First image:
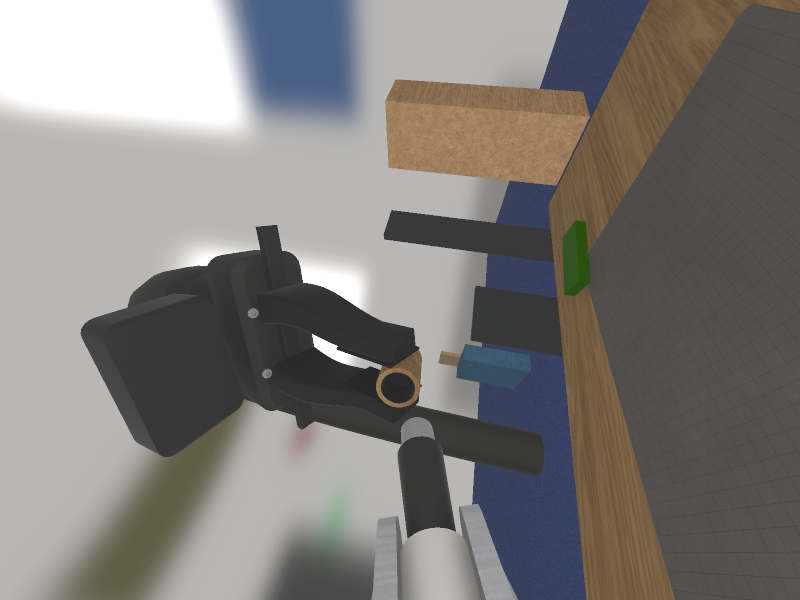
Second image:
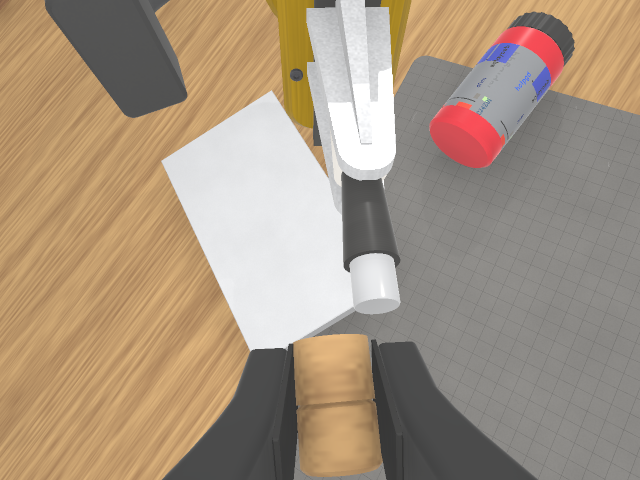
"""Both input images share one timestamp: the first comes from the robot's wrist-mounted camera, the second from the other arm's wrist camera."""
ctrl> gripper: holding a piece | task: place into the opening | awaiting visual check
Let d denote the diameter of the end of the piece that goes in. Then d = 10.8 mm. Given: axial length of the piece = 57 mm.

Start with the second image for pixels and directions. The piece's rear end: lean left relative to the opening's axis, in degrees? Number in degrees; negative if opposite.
-1

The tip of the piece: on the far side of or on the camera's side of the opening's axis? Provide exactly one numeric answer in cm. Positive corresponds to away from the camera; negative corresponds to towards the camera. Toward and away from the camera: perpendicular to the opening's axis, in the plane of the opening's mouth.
0.70

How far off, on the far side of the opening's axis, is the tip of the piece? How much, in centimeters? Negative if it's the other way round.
0.70

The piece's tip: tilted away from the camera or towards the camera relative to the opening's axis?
towards

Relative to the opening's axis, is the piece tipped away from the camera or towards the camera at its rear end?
away
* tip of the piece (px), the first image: (416, 430)
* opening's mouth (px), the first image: (397, 388)
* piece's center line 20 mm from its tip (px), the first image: (423, 480)
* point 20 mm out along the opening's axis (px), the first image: (390, 425)
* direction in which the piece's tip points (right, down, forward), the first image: [-0.05, -0.27, 0.96]
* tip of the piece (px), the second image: (377, 306)
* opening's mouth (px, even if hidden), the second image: (330, 340)
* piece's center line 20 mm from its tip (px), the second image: (367, 231)
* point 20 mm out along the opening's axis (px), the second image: (321, 250)
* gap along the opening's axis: 0.74 cm
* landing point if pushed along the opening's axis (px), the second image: (381, 339)
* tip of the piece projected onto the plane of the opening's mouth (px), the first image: (417, 416)

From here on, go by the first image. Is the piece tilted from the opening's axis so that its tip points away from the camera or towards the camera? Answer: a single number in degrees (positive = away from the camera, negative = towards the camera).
0
